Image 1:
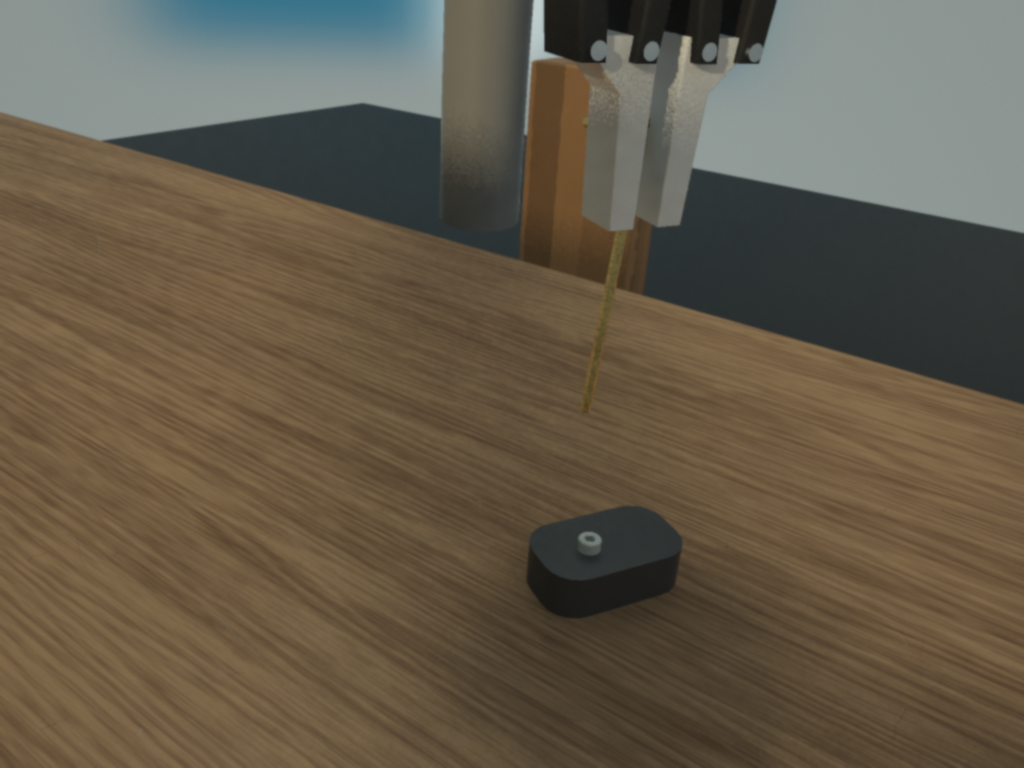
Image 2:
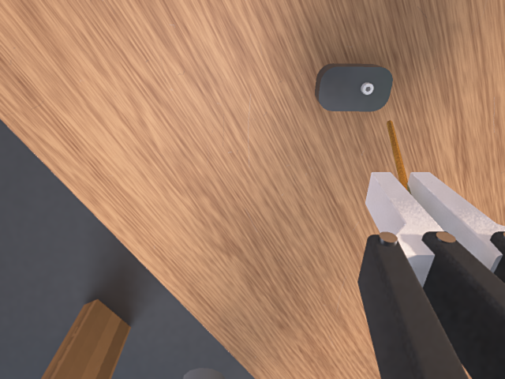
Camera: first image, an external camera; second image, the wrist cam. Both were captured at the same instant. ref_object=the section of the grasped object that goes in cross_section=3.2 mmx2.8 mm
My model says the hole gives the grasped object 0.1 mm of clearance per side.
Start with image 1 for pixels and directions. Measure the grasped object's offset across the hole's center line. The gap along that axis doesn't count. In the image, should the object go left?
No

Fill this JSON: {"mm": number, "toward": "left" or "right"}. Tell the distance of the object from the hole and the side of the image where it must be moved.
{"mm": 5.8, "toward": "right"}

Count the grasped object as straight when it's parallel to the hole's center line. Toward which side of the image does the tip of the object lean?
Left

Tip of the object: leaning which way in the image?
Left

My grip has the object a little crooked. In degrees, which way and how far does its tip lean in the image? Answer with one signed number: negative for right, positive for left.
5.0°

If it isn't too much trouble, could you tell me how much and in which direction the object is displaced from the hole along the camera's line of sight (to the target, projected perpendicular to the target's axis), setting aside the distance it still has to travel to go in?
7.7 mm away from the camera

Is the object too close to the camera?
No.

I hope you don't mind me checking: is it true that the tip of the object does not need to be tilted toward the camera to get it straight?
Yes
